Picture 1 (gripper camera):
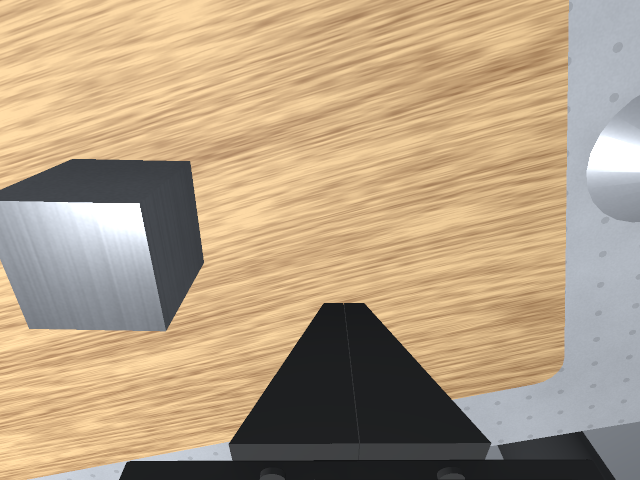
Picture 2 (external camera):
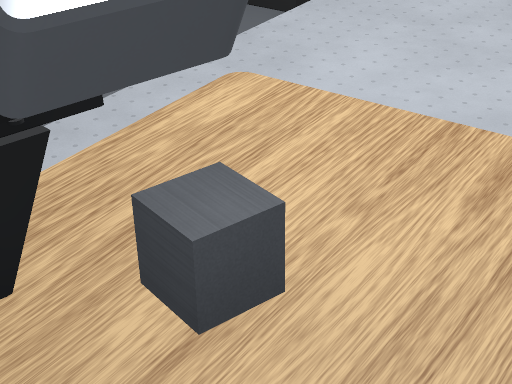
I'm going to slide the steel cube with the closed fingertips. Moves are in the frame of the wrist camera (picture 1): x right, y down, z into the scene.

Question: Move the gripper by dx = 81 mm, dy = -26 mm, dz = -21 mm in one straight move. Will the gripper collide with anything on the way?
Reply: No

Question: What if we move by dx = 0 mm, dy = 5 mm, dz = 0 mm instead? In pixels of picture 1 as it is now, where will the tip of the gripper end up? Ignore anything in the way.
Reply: (343, 323)
